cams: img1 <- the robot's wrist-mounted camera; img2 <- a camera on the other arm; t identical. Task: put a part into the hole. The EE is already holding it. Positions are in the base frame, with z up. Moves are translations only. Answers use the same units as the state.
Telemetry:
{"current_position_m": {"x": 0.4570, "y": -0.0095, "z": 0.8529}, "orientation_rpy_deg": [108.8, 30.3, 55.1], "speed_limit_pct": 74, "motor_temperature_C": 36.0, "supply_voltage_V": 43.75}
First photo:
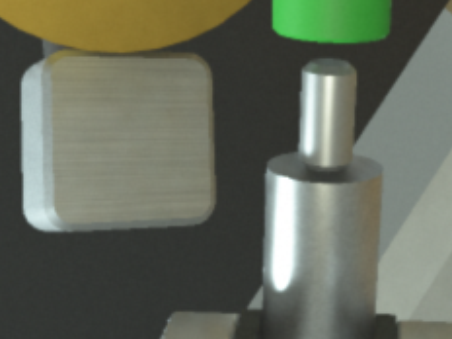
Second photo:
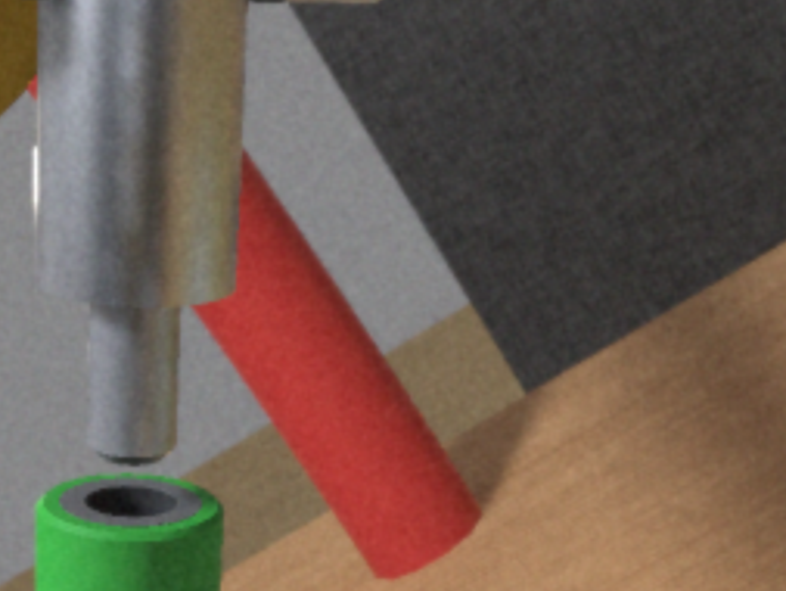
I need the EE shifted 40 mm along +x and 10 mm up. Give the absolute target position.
{"x": 0.4970, "y": -0.0095, "z": 0.8629}
